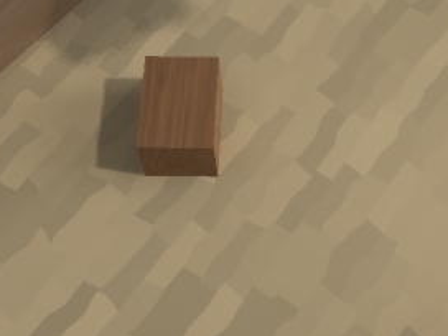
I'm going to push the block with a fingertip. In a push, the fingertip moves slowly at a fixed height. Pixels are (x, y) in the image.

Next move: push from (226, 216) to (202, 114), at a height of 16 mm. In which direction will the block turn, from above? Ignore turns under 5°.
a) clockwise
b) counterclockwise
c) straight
b
